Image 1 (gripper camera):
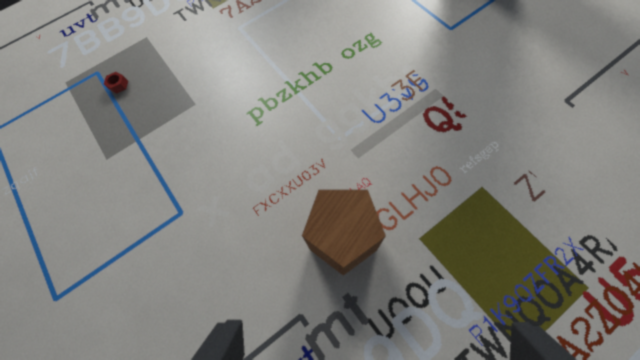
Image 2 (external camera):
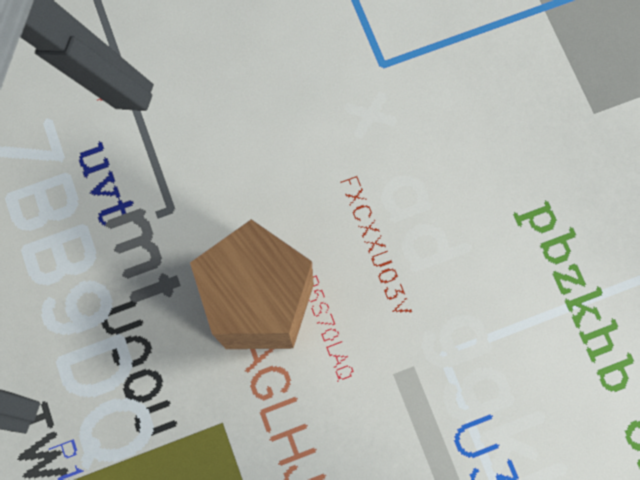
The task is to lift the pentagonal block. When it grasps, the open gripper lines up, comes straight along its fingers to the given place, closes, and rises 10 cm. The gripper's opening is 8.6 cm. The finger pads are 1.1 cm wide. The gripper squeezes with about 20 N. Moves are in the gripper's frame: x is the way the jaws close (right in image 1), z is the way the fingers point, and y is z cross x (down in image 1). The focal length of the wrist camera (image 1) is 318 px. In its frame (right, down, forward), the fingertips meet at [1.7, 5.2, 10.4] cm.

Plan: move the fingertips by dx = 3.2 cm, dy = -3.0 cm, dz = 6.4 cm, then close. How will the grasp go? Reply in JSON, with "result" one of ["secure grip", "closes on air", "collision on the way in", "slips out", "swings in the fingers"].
{"result": "collision on the way in"}

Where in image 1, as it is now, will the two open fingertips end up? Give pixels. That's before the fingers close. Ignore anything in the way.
[338, 206] and [511, 204]
